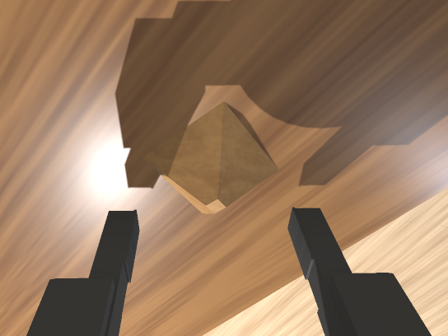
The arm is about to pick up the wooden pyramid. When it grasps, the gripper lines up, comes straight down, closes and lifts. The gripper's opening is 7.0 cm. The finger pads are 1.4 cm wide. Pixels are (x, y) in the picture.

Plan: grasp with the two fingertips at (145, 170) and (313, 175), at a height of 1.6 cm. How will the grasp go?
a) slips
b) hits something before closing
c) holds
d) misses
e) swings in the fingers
a
